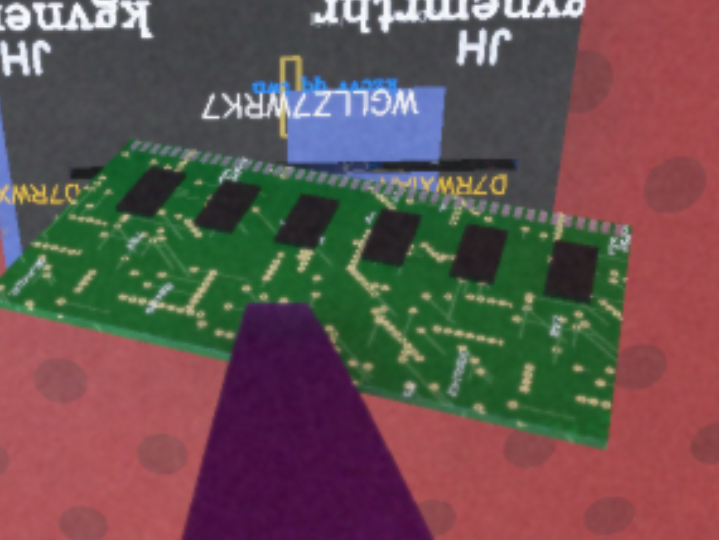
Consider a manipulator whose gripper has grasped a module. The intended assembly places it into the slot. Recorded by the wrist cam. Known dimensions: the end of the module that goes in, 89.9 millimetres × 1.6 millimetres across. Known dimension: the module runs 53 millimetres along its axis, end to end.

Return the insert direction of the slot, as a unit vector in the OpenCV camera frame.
[0.02, -0.52, 0.86]
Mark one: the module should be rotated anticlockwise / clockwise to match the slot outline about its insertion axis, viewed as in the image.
anticlockwise
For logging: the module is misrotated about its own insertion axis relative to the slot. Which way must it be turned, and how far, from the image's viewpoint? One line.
counterclockwise 3 degrees
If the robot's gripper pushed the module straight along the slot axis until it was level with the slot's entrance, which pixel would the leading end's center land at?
(352, 133)
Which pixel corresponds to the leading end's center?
(363, 182)
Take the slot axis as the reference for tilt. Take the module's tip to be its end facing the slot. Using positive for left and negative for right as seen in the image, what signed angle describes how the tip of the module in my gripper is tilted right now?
-20°
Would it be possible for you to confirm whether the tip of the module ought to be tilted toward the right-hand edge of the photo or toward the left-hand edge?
It ought to be tilted toward the left-hand edge.
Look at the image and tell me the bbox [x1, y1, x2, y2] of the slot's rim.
[75, 158, 512, 178]
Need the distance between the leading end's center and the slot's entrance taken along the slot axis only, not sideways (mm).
25.7
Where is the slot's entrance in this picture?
(292, 168)
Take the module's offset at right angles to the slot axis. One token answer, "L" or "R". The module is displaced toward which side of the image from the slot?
R
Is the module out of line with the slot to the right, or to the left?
right
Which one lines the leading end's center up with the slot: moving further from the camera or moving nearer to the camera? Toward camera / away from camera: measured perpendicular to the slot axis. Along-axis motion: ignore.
further
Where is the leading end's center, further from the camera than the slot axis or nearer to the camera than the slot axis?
nearer
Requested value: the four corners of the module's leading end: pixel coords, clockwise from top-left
(142, 140), (618, 222), (615, 231), (142, 147)
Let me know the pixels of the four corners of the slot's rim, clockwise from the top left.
(75, 167), (512, 158), (510, 170), (76, 178)
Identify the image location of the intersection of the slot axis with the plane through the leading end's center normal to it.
(295, 221)
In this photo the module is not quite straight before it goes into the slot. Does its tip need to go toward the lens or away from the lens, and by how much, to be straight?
Away from the lens, 4°
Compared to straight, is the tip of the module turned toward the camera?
Yes
